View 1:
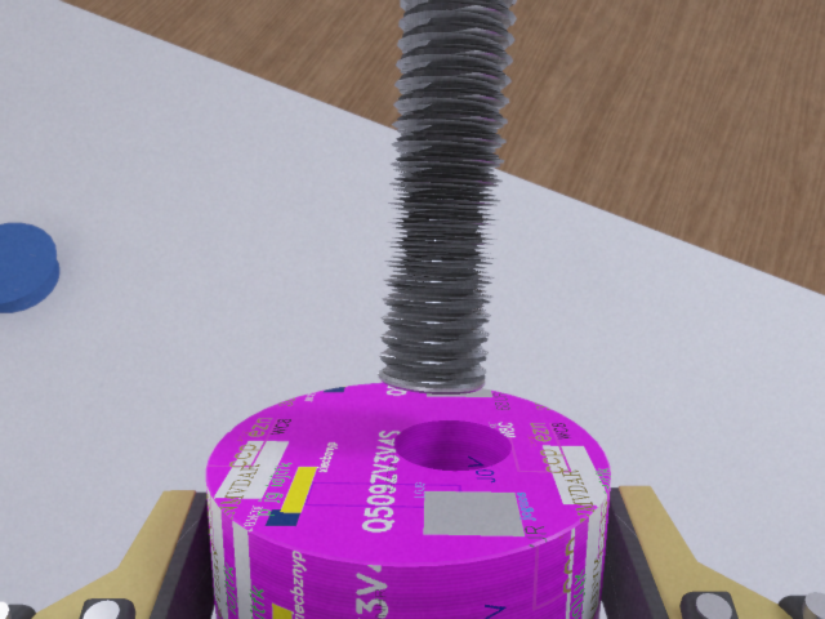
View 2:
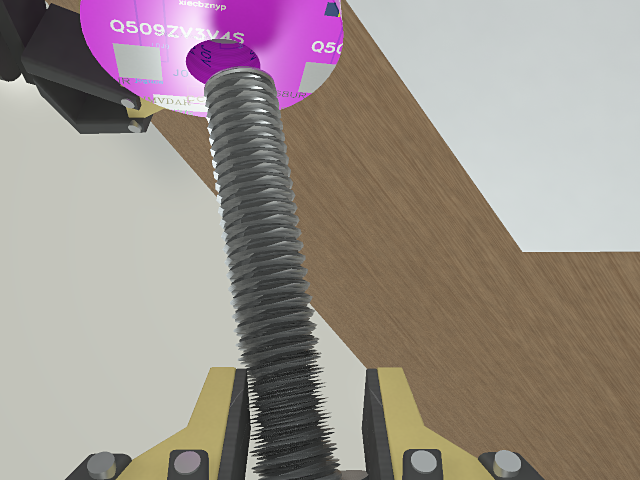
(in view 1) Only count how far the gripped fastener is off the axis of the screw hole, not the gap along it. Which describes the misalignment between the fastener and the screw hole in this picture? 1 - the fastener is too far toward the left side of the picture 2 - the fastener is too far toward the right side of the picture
1
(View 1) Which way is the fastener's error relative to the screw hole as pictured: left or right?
Left
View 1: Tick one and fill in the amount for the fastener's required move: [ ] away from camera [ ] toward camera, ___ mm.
Toward camera, 4.1 mm
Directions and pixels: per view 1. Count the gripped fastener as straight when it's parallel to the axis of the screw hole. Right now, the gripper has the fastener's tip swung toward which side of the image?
Left
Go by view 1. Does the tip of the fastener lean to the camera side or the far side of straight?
It leans to the camera side, by 7°.
